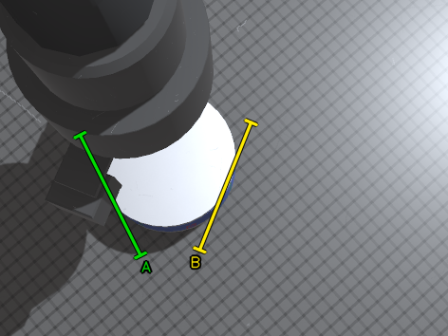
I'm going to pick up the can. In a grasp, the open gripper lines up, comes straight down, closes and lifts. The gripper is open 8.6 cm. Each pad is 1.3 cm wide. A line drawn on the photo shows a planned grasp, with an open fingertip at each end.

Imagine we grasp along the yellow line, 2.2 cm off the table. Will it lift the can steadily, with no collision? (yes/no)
no
